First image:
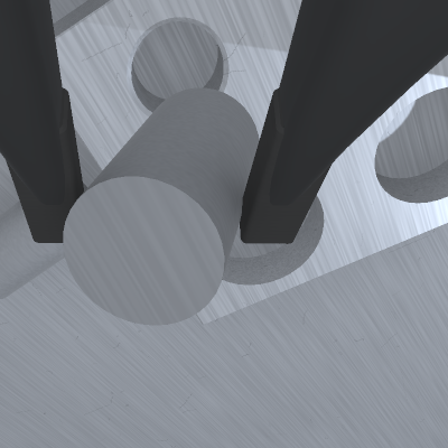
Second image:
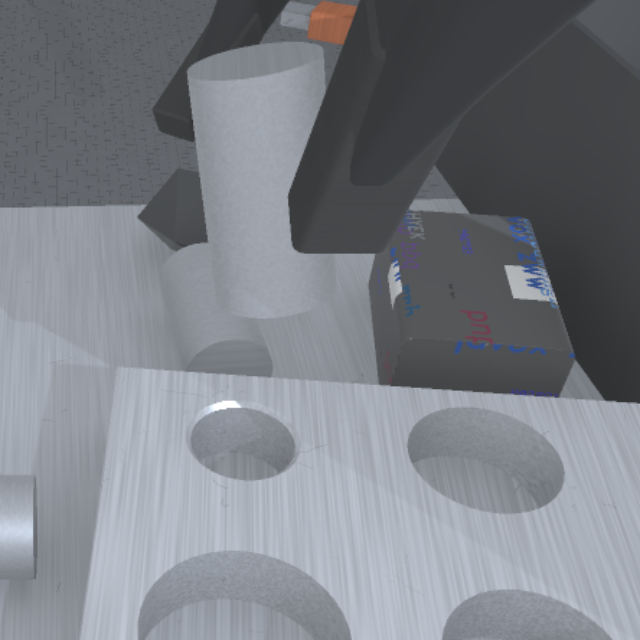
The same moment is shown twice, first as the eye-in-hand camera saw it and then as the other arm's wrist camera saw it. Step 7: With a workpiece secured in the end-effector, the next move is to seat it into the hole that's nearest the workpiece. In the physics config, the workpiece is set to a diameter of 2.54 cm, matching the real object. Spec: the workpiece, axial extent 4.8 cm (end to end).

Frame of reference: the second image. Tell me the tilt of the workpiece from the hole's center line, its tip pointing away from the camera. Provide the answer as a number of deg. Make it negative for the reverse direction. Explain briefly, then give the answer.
If it were straight, the workpiece would be seen about 55° from end-on
It's seen about 65° from end-on
Its tail end leans 65 - 55 = 10° away from the camera, so its tip points toward the camera
Final answer: -10
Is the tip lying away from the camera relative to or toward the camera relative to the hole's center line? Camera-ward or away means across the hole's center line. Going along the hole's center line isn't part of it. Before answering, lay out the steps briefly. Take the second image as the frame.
The second image: tip at (274, 290), hole at (243, 438)
The first image: tip at (200, 149), hole at (177, 74)
Let g be the gap along the axis, d the offset away from the second image's camera, and s the offset to the right in the second image
s ≈ 2.0 mm
In the second image it looks 32.3 mm out along the axis: 0.72 g + 0.69 d = 32.3
In the first image it looks 15.6 mm out along the axis: 0.29 g - 0.93 d - 0.21 s = 15.6
Solving: g = 47.2 mm, d = -2.5 mm
Final answer: Toward
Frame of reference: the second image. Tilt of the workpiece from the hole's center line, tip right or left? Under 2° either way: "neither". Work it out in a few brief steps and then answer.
Tip at (274, 290)
30 mm back along its center line: (262, 153)
If it were straight, that would be at (294, 163)
The difference has a component of 33.9 px left
At about 5.2 px/mm, that's 33.9 / 5.2 = 6.5 mm
Its tail end leans asin(6.5 / 30) = 13° that way, so its tip points right
Final answer: Right
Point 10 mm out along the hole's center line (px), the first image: (179, 86)
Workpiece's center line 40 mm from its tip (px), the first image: (154, 233)
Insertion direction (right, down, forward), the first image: [0.01, -0.66, 0.75]
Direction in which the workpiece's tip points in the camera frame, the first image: [0.28, -0.59, 0.76]
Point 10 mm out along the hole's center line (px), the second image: (247, 409)
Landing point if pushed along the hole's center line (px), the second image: (250, 447)
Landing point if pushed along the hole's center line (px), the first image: (187, 80)
